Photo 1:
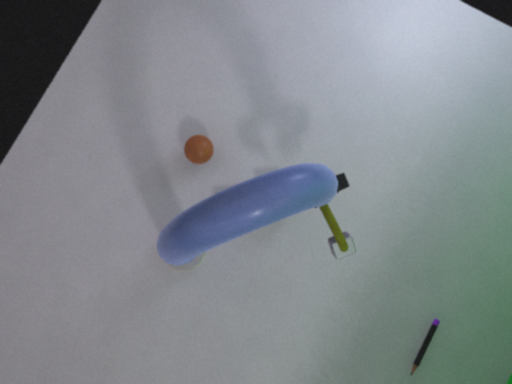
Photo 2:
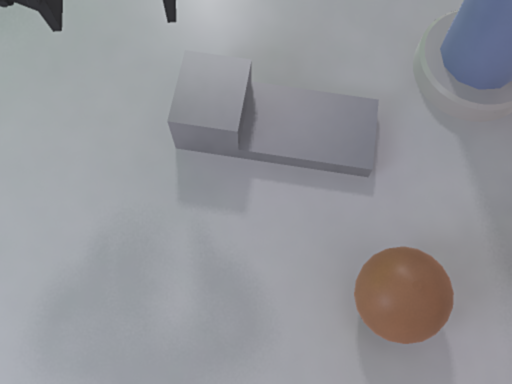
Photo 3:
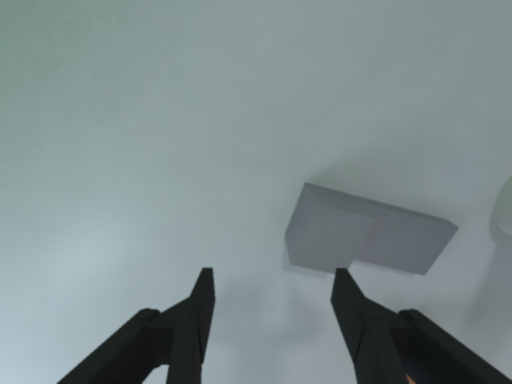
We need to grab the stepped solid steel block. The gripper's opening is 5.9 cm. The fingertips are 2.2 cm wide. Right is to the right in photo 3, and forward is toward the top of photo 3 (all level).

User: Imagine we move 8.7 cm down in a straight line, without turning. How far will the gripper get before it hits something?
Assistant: About 6.2 cm
